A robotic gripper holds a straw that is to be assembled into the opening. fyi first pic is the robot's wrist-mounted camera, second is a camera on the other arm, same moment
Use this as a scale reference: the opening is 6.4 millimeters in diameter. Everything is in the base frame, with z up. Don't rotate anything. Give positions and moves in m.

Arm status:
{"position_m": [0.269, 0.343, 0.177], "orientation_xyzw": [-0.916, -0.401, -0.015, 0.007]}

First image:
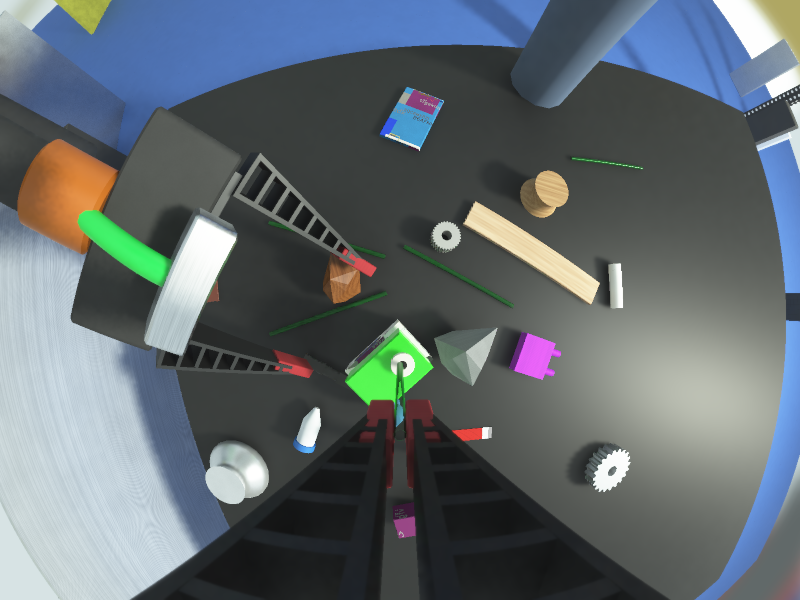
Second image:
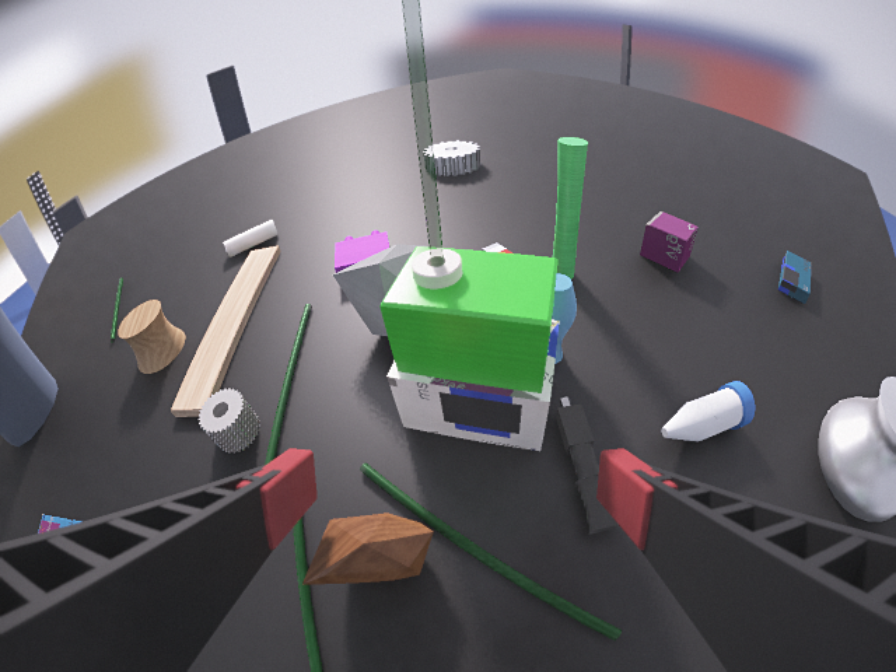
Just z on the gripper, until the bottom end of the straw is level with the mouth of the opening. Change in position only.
[0.000, 0.000, 0.000]

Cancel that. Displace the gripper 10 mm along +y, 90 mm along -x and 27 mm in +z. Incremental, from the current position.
[-0.090, 0.010, 0.027]

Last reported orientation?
[-0.916, -0.401, -0.015, 0.007]
